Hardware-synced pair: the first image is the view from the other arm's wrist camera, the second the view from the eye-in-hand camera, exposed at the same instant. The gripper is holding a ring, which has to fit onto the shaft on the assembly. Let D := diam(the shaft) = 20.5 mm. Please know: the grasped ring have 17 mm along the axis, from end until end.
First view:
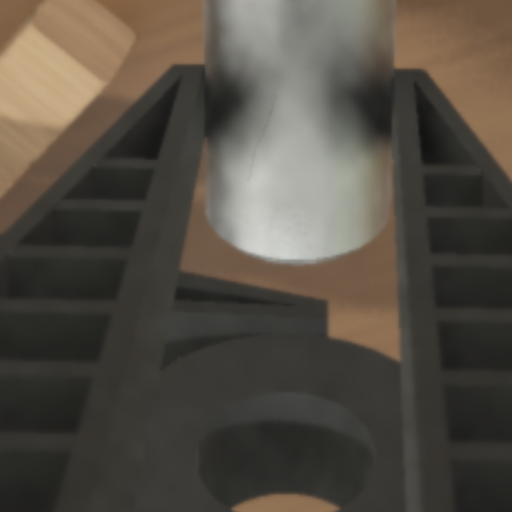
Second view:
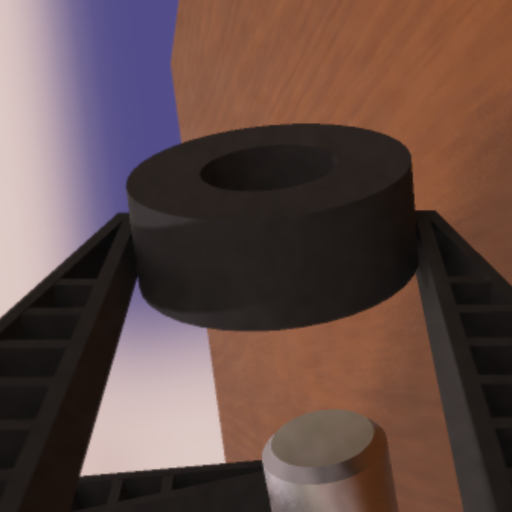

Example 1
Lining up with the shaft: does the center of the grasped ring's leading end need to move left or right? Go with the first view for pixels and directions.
right
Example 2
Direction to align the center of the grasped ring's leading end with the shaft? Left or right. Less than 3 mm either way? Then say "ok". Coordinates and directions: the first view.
ok
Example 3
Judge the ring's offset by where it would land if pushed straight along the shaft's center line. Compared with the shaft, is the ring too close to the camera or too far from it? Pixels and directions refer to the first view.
Too close
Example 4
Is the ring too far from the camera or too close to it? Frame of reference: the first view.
Too close to the camera, by 2 mm.
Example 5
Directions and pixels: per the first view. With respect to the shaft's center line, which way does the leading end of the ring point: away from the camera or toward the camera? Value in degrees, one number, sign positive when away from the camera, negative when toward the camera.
-4
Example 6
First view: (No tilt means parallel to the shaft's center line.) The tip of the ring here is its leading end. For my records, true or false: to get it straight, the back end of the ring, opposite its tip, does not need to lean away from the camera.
True
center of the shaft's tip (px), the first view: (297, 221)
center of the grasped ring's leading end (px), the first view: (285, 454)
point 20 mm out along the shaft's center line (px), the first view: (296, 369)
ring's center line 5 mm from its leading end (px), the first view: (285, 486)
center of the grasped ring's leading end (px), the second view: (278, 267)
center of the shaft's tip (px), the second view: (322, 437)
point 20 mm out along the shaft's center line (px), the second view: (302, 324)
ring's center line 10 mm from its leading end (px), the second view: (272, 207)
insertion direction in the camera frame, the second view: [0.17, 0.96, 0.23]
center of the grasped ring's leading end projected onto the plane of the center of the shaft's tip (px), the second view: (310, 442)
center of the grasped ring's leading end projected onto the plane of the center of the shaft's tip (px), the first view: (287, 231)
